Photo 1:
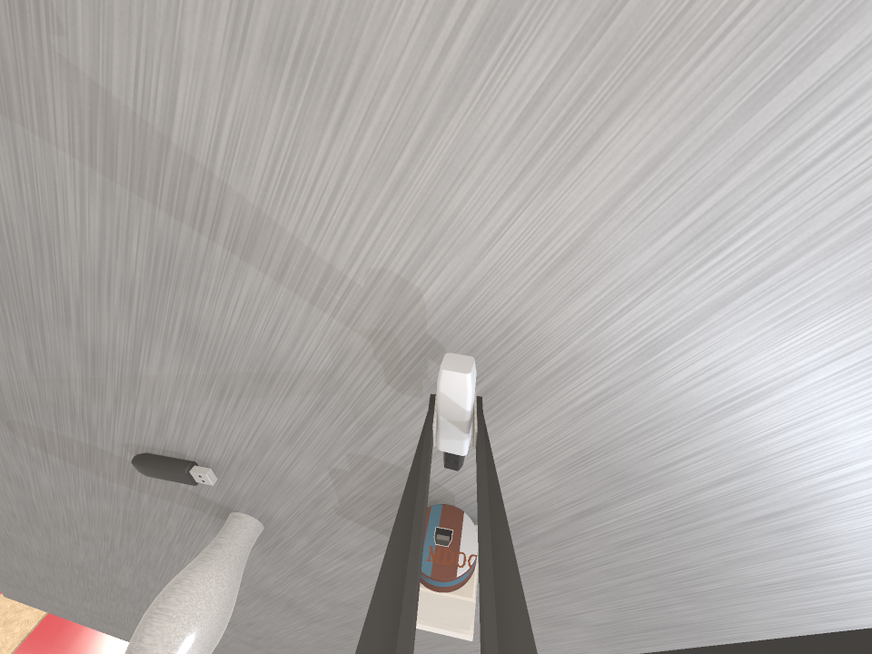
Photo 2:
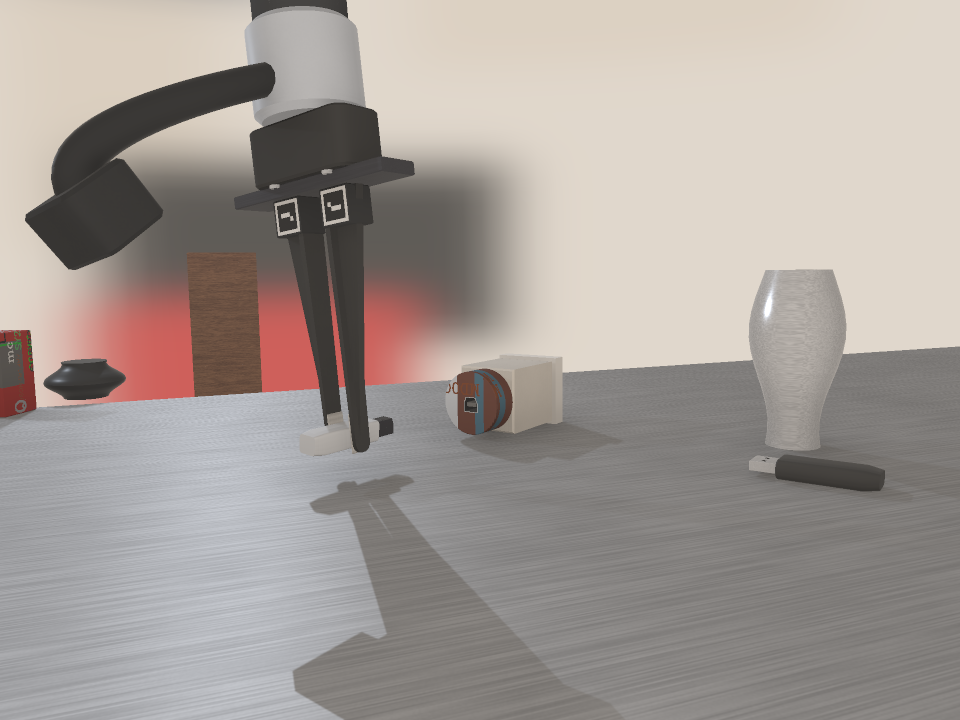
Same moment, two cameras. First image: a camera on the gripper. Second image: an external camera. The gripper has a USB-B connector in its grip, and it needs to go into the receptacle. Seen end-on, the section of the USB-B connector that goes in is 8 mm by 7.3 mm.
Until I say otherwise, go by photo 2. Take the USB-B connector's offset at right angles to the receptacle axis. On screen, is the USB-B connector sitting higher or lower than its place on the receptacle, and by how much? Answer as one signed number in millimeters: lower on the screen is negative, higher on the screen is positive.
+1.1 mm

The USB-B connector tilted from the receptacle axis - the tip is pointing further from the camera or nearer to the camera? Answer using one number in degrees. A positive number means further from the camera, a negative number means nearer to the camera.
0

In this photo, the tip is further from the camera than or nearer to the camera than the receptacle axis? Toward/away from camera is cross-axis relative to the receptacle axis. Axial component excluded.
Further

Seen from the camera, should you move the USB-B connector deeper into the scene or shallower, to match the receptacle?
Shallower
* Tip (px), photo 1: (453, 461)
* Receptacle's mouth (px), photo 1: (443, 536)
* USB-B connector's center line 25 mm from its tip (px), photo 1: (455, 420)
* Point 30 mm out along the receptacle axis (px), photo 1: (443, 505)
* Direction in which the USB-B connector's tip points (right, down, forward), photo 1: [0.00, 0.82, 0.58]
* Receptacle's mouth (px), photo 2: (470, 404)
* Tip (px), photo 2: (387, 424)
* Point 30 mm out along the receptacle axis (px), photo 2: (437, 413)
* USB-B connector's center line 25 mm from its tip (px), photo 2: (351, 433)
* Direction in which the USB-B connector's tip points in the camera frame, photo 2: [0.58, -0.10, 0.81]
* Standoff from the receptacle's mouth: 64.4 mm
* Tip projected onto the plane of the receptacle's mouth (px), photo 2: (464, 404)
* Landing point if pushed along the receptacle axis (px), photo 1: (450, 538)
